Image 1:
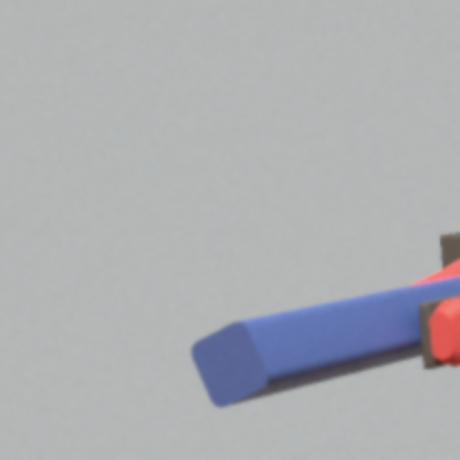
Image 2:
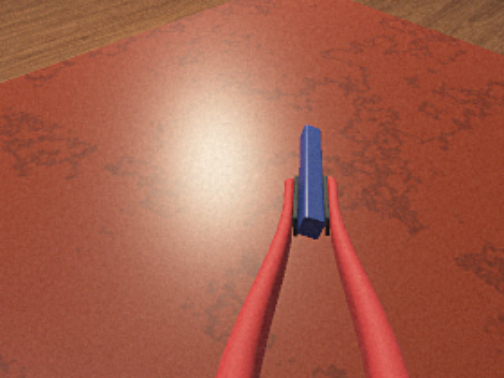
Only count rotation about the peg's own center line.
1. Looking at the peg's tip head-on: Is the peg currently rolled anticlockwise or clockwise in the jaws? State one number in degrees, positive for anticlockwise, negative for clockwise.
+22
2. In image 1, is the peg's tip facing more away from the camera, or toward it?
Toward
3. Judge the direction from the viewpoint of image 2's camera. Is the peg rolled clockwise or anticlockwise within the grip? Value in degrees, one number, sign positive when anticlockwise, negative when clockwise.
-22
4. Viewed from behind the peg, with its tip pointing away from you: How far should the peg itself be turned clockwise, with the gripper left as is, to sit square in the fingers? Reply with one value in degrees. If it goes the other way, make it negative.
-22
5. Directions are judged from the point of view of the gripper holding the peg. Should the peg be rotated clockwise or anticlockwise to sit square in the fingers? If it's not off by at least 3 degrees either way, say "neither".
Anticlockwise
